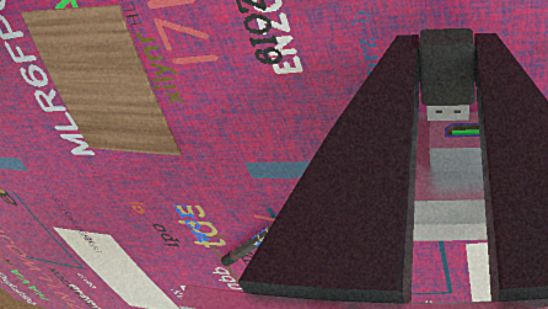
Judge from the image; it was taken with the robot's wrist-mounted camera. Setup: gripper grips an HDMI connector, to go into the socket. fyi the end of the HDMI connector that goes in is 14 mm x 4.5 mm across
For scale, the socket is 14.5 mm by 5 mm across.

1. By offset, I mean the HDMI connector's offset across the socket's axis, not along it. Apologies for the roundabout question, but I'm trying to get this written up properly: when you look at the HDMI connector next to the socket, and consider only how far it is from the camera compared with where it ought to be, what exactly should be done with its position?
Move it farther from the camera
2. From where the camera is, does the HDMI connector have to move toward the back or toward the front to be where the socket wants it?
back
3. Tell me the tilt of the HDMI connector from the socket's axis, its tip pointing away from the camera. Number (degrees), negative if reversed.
0
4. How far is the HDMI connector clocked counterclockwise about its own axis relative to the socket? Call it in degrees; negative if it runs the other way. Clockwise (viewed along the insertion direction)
0
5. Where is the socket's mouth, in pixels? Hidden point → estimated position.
(467, 129)
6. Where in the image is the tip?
(448, 116)
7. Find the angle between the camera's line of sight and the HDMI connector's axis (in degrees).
47°
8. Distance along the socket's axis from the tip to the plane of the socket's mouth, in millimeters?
14.6 mm
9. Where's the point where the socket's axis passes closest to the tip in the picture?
(467, 100)
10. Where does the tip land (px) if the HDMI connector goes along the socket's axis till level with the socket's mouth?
(448, 145)
